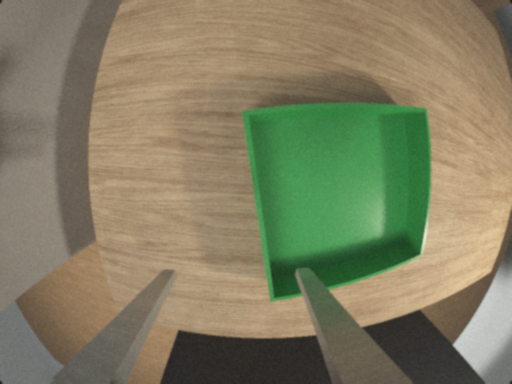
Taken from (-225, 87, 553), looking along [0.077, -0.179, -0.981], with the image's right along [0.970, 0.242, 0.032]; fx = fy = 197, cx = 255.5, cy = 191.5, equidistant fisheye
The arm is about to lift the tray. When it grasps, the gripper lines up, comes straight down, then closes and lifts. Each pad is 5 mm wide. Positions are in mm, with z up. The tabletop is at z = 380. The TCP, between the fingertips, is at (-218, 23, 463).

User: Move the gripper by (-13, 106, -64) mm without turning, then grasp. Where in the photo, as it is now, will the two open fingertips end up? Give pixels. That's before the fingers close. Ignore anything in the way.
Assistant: (212, 102) and (297, 101)

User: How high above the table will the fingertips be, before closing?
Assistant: 19 mm

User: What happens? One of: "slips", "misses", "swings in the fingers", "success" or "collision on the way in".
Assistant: misses

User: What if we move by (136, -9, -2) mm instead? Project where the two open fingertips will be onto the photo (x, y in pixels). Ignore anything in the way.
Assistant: (369, 305) and (425, 285)

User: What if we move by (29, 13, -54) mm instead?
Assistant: (236, 230) and (318, 226)
